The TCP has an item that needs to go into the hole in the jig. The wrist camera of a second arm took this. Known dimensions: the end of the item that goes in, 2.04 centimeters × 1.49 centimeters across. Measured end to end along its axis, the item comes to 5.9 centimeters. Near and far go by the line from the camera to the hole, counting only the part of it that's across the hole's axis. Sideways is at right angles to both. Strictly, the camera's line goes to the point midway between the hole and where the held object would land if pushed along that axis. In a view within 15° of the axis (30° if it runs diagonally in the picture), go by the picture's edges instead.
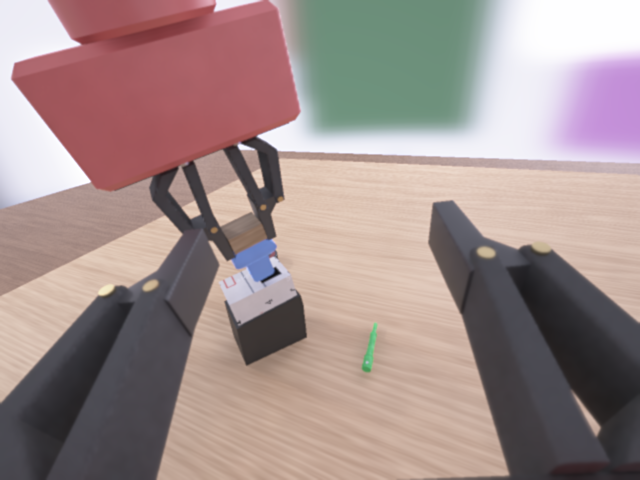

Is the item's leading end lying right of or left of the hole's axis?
Left
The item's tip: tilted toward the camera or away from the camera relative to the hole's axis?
Away
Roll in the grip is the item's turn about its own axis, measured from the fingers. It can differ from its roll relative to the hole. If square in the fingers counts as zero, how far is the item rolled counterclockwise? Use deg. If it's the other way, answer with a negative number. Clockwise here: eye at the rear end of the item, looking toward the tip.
1
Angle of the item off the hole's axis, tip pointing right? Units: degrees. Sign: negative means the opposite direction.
3
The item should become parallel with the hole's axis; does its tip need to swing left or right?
Left
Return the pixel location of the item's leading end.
(262, 274)
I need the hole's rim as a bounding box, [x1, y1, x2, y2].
[256, 266, 282, 283]
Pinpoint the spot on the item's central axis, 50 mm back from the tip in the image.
(244, 233)
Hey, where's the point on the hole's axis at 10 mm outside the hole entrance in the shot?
(266, 266)
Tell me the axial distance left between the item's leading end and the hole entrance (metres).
0.0046 m
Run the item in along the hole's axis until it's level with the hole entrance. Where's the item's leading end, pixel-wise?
(264, 278)
